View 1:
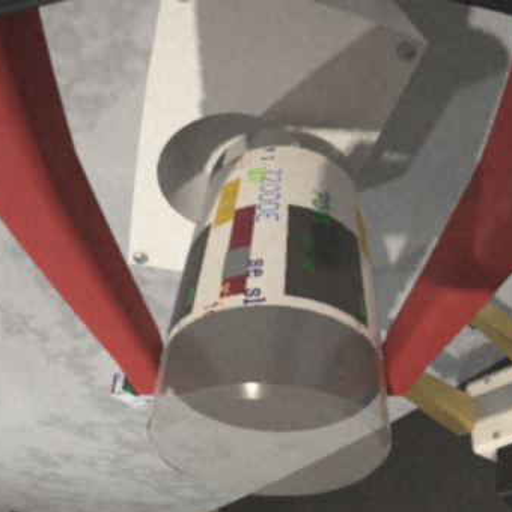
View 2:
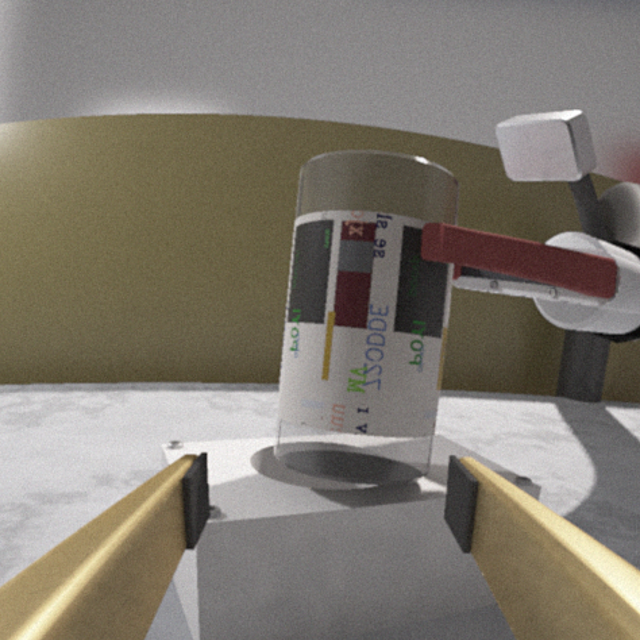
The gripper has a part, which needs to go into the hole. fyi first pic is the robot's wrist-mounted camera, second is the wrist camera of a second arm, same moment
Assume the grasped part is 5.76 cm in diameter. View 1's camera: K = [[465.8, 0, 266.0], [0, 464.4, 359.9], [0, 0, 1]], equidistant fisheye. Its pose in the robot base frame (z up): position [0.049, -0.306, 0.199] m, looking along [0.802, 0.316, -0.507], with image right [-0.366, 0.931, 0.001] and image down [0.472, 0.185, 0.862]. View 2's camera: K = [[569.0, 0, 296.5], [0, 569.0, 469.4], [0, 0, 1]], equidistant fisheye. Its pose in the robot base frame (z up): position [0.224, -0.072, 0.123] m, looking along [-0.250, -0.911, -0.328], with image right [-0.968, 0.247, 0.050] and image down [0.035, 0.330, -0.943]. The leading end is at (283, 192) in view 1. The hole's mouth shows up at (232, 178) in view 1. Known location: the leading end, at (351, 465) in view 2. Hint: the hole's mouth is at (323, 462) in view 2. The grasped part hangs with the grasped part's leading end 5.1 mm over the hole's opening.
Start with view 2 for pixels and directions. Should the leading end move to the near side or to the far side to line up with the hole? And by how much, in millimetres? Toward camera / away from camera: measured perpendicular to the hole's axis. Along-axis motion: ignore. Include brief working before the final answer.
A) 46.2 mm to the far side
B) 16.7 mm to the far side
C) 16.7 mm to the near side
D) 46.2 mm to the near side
View 2: leading end at (351, 465), hole at (323, 462)
View 1: leading end at (283, 192), hole at (232, 178)
Let g be the gap along the axis, d the offset away from view 2's camera, and s the offset to the right in view 2
s ≈ 10.6 mm
In view 2 it looks -0.4 mm out along the axis: 0.95 g + 0.31 d - 0.01 s = -0.4
In view 1 it looks 19.8 mm across the axis (right is positive): -0.83 d + 0.56 s = 19.8
Solving: g = 5.1 mm, d = -16.7 mm
So: B
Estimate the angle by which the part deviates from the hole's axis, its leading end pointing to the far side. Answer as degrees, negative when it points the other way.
-6
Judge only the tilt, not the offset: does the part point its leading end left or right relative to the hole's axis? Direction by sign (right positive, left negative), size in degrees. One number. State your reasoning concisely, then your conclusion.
Leading end at (351, 465)
50 mm back along its center line: (366, 329)
If it were straight, that would be at (361, 329)
The difference has a component of 4.7 px right
At about 2.83 px/mm, that's 4.7 / 2.83 = 1.7 mm
Its rear end leans asin(1.7 / 50) = 2° that way, so its leading end points left
So: -2
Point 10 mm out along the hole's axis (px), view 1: (231, 194)
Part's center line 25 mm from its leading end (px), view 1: (281, 231)
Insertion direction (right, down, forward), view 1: [0.00, -0.86, 0.51]
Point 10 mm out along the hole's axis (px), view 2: (325, 438)
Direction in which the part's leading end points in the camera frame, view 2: [-0.09, 0.97, 0.23]
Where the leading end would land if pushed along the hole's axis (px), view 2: (350, 478)
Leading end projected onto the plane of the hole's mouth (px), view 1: (283, 184)
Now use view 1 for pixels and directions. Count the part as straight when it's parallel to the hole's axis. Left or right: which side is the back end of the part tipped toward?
Left
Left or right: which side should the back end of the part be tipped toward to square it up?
Right
